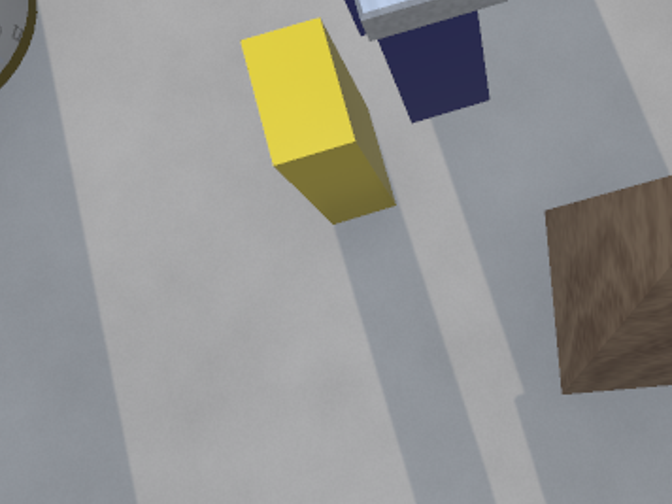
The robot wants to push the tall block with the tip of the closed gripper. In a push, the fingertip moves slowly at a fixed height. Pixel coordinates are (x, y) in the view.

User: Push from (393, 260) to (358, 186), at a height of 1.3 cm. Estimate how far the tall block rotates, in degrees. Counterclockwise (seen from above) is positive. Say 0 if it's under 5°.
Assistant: 0
